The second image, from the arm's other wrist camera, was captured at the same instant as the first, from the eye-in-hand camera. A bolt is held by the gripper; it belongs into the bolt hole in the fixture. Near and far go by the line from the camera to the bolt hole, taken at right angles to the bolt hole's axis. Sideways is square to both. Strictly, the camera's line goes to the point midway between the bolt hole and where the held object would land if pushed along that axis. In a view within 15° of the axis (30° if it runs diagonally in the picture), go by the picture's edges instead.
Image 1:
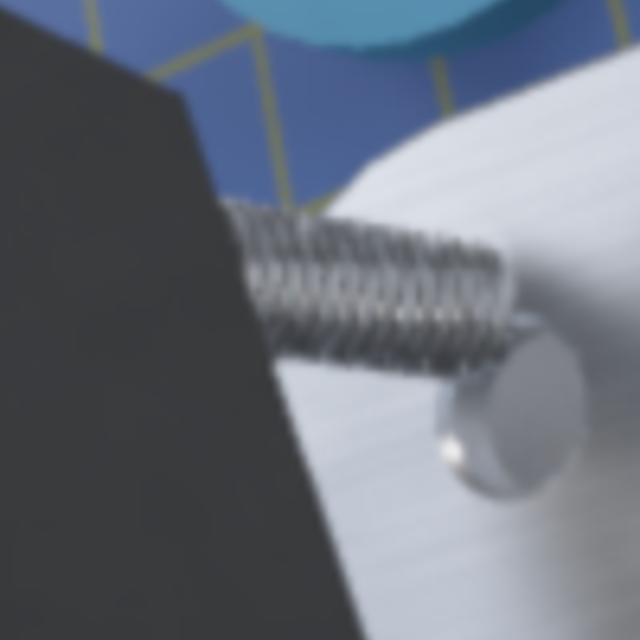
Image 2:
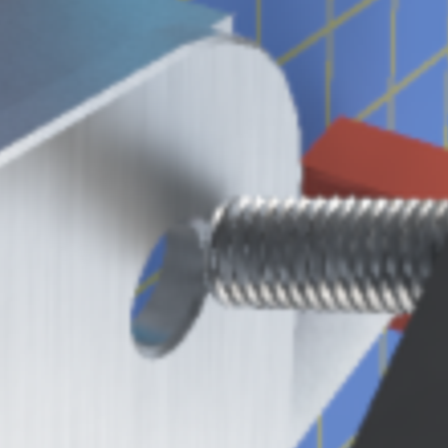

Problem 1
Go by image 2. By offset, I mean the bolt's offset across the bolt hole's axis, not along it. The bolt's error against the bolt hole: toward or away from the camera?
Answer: Away
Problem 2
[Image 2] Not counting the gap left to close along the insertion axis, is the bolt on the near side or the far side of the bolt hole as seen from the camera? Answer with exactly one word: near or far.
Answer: far
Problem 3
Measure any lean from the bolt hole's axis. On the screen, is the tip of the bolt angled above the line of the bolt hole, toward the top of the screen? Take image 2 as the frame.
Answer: No
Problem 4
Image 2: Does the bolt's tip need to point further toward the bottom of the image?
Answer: No
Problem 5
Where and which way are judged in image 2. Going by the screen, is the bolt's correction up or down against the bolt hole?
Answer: The correction is down on the screen.
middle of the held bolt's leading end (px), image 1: (472, 312)
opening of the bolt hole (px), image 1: (511, 406)
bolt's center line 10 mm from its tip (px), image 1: (277, 283)
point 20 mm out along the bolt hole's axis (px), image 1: (195, 351)
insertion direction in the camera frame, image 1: [0.56, 0.26, 0.79]
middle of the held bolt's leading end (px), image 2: (229, 251)
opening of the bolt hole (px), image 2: (173, 287)
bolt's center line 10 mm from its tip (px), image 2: (385, 256)
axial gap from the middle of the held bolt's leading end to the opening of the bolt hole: 0.9 mm
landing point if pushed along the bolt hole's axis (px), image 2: (217, 247)
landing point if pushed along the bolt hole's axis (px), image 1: (484, 314)
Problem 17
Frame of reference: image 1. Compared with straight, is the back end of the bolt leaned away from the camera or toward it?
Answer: Away from the camera
